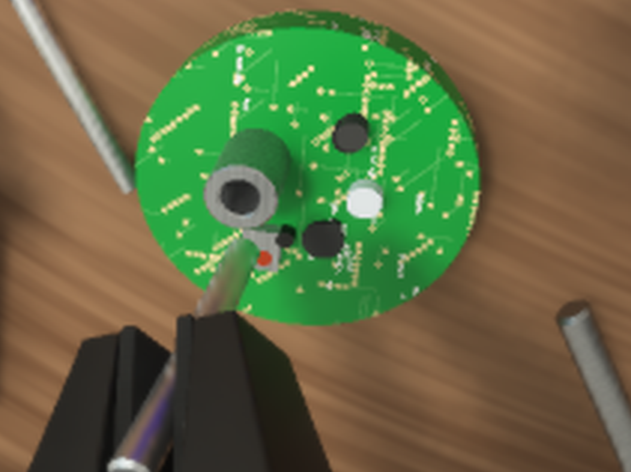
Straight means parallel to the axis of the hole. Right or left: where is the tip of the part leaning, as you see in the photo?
right
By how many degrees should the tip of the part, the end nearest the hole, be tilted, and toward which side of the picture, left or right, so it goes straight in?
2° to the left
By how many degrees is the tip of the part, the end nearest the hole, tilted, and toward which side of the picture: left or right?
2° to the right
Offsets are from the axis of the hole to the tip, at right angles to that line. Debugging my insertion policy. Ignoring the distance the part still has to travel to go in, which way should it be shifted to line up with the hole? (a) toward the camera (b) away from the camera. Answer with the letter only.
a
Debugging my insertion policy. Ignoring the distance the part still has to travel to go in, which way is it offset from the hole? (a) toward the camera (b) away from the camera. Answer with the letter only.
b
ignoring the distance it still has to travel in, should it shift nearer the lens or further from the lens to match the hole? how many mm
nearer the lens, 1.5 mm
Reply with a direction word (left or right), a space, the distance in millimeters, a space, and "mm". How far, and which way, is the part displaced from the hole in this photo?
right 3.7 mm
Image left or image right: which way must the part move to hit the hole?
Image left
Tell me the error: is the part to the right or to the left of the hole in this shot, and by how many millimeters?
To the right, 3.7 millimeters
